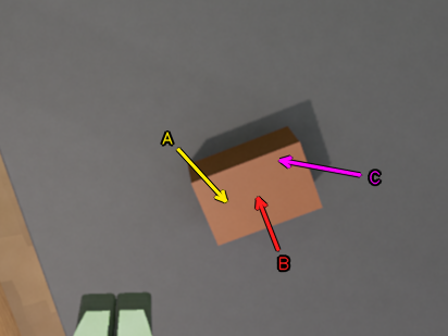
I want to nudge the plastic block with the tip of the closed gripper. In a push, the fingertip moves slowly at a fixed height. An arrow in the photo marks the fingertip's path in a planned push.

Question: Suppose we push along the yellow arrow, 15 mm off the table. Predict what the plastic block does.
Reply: It slides, and turns counterclockwise by about 40° (seen from above).
